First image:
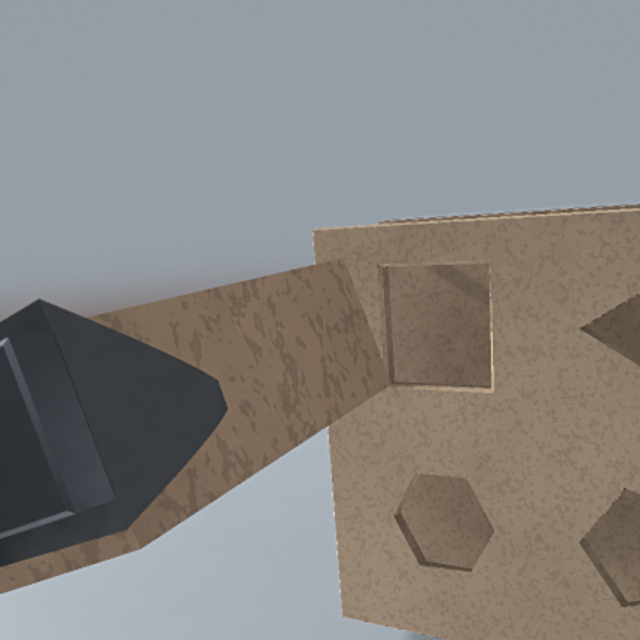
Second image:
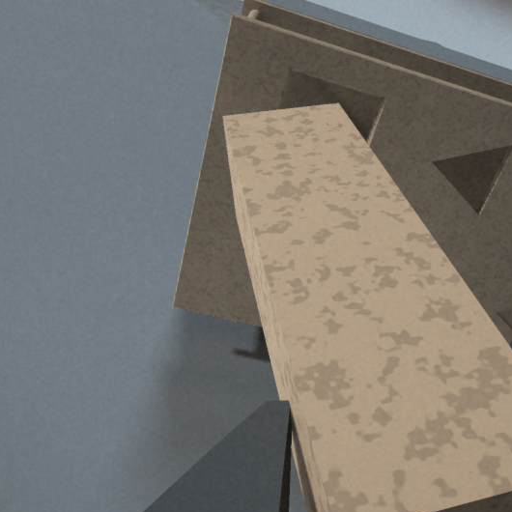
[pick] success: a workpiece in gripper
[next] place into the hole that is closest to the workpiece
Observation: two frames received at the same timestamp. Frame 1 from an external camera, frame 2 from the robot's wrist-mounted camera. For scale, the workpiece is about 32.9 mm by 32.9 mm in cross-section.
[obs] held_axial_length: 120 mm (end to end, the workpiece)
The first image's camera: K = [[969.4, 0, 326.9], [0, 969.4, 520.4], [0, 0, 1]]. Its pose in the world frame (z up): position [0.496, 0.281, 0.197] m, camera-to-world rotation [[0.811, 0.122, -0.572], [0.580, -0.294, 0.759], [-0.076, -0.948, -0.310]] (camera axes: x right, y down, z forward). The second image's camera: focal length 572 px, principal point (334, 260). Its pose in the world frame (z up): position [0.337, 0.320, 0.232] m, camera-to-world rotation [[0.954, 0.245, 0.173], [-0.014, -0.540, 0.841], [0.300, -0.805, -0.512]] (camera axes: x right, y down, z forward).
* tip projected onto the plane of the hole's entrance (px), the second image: (292, 116)
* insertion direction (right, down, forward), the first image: [0.58, -0.29, 0.76]
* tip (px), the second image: (285, 162)
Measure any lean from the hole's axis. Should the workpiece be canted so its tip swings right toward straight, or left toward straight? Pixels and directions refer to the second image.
Right
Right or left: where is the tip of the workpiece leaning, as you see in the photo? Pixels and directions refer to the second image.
left
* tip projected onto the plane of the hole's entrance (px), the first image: (396, 322)
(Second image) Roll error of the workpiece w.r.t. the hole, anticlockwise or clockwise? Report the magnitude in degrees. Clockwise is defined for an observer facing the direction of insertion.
anticlockwise, 19 degrees
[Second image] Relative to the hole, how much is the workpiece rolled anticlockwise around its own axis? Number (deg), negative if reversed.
19
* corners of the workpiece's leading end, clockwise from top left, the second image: (222, 116), (338, 102), (339, 201), (236, 217)
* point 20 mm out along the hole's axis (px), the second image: (323, 150)
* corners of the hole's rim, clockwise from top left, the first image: (380, 267), (487, 263), (490, 389), (387, 384)
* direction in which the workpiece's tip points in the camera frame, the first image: [0.35, -0.32, 0.88]
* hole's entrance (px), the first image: (434, 327)
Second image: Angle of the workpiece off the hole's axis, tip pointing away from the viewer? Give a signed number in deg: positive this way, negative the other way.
-3
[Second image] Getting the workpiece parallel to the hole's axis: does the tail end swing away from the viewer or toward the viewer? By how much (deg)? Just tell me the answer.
toward, 3 degrees
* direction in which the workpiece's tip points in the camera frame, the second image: [-0.26, -0.59, 0.77]
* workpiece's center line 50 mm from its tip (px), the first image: (223, 382)
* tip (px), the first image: (311, 344)
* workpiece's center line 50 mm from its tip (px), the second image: (327, 261)
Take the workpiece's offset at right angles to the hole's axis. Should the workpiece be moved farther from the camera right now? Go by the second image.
Yes
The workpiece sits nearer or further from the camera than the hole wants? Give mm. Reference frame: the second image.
Nearer, 3.9 mm.
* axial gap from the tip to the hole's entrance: 41.3 mm
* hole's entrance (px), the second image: (324, 129)
